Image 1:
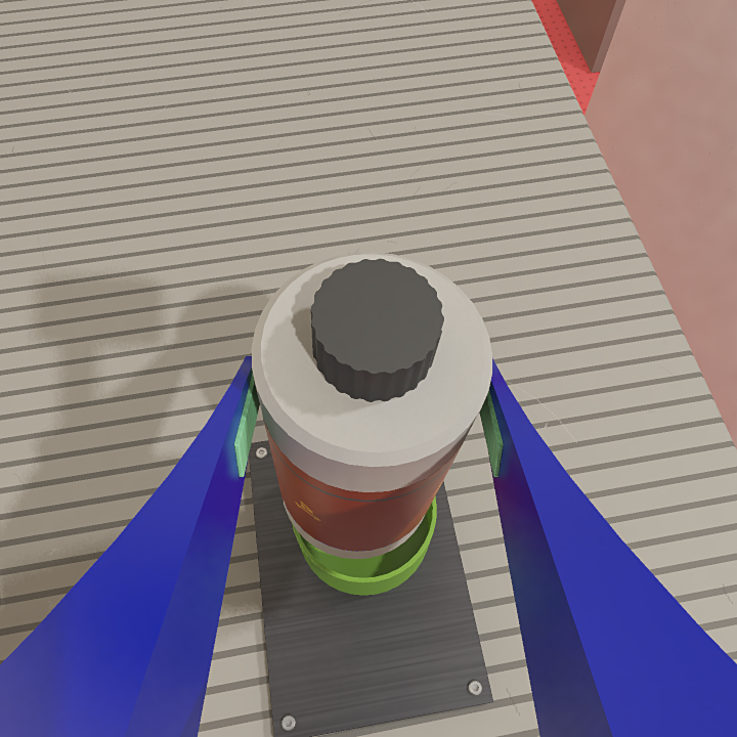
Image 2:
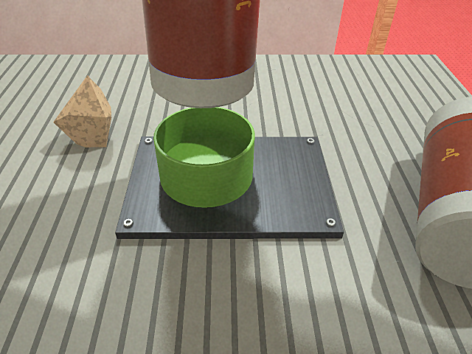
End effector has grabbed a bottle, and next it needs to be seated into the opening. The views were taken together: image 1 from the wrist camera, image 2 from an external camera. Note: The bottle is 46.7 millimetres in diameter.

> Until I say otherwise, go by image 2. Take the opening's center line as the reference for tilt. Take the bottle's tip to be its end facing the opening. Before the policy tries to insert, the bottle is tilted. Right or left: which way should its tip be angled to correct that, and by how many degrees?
Right, 2 degrees
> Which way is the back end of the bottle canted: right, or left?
It's canted right.
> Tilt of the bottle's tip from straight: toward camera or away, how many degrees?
Toward, 3°
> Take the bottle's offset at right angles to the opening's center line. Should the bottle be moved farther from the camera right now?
Yes
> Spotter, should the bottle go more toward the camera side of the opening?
No
